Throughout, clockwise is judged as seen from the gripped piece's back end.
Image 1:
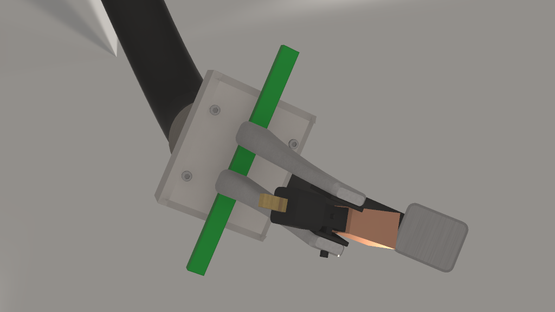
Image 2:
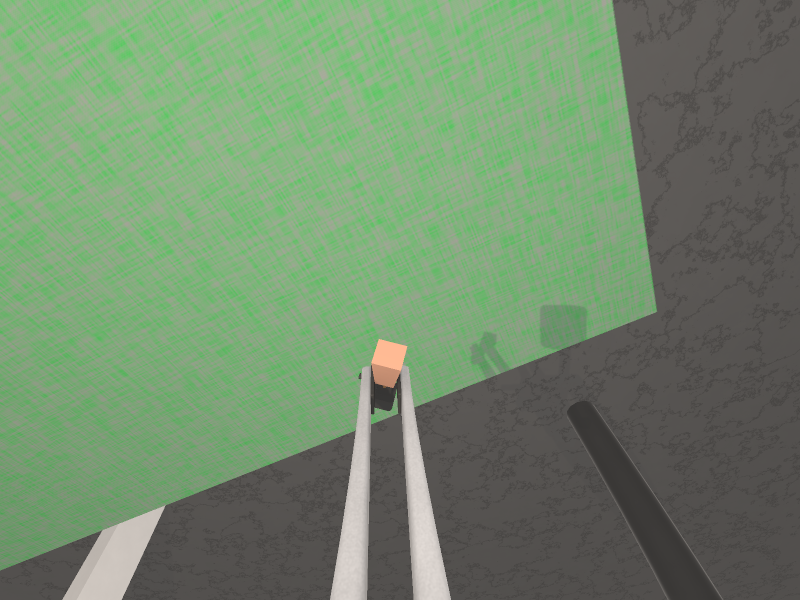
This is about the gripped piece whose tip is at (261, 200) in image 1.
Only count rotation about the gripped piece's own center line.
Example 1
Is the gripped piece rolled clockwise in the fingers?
yes
